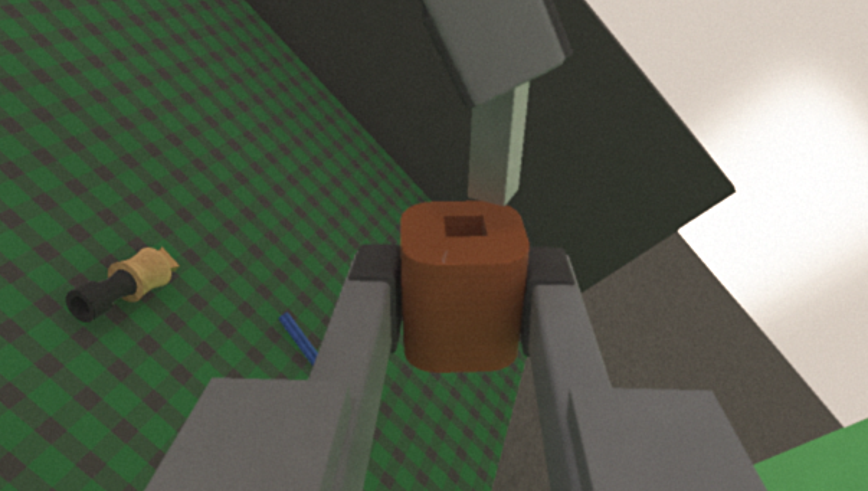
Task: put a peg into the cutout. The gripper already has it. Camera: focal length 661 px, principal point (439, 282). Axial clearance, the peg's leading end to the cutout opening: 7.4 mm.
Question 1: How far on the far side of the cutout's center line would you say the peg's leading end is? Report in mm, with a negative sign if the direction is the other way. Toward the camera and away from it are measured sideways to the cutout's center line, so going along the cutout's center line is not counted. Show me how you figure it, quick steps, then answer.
Tip at (493, 193), cutout at (465, 225)
Gap along the axis ≈ 7.4 mm
Pushed straight in, it lands at (491, 225)
Its miss has a component of 2.0 px away from the camera
Scale that way ≈ 2.44 px/mm
Offset = 2.0 / 2.44 = 0.8 mm
=> 0.8
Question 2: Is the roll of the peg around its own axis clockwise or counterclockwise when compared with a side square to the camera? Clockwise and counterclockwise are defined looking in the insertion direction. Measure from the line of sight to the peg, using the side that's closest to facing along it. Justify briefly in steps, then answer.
Across its tip, its midline runs from (475, 188) to (511, 197)
Square to the camera, that would run from (473, 191) to (512, 194)
So it's rolled about 20° clockwise
=> Clockwise
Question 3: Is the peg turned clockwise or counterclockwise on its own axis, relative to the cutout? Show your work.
Across its tip, its midline runs from (475, 188) to (511, 197)
Matched to the cutout, that would run from (473, 193) to (512, 192)
So it's rolled about 29° clockwise
=> Clockwise
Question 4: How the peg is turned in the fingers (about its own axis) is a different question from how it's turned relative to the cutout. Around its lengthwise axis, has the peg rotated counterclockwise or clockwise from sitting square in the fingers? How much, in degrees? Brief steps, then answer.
Across its tip, its midline runs from (475, 188) to (511, 197)
Square in the fingers, that would run from (473, 193) to (512, 192)
So it's rolled about 29° clockwise
=> 29 degrees clockwise
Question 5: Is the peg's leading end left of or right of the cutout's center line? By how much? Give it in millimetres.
5.3 mm right
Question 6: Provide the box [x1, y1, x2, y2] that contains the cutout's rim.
[443, 215, 487, 236]
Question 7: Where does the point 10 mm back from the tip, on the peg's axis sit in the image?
(496, 146)
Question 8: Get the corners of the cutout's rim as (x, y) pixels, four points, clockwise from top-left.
(443, 216), (483, 215), (487, 236), (445, 236)
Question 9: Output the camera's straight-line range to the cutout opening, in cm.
13.6 cm
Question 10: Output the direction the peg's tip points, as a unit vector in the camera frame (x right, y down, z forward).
[-0.02, 0.80, 0.60]
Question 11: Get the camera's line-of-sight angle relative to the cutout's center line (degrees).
60
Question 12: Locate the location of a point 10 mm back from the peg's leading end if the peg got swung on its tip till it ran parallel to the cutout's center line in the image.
(496, 146)
